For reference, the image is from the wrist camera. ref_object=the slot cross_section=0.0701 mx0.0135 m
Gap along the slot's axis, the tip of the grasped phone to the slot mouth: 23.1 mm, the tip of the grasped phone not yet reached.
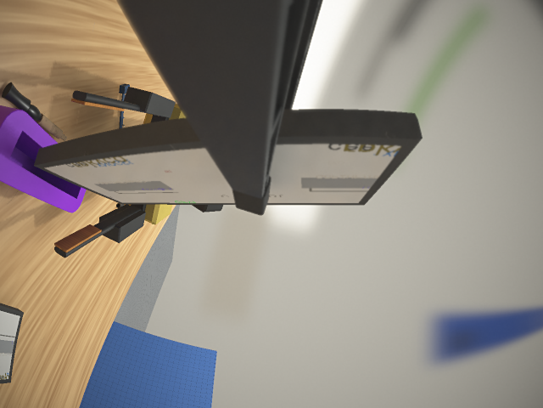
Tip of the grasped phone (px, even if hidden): (83, 181)
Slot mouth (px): (53, 171)
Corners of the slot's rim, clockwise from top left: (22, 130), (83, 179), (77, 199), (9, 159)
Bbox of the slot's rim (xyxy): [9, 130, 83, 199]
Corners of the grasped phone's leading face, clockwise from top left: (39, 152), (120, 193), (119, 201), (35, 164)
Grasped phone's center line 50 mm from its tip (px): (160, 176)
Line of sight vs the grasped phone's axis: 38.9 degrees
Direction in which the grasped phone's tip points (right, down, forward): [-0.99, 0.00, 0.12]
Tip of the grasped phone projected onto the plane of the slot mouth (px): (53, 170)
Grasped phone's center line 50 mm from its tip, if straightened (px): (169, 208)

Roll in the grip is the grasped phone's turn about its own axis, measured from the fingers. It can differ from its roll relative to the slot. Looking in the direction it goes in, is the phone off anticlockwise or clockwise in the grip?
anticlockwise

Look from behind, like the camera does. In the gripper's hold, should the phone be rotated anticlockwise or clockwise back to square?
It should be rotated clockwise by 10.9 degrees.

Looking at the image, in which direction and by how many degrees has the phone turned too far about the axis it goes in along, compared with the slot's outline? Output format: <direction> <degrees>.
counterclockwise 1.6

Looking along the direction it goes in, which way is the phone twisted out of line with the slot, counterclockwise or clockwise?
It's twisted 1.6° counterclockwise out of line.

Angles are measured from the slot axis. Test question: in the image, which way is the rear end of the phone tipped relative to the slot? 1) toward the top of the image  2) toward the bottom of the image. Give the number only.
1

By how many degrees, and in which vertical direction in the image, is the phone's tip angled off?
13.0° down

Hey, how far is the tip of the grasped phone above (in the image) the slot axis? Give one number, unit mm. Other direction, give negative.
+0.5

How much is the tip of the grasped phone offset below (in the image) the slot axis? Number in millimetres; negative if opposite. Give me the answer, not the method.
-0.5

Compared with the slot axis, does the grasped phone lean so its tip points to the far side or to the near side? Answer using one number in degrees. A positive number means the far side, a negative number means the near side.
+20.3
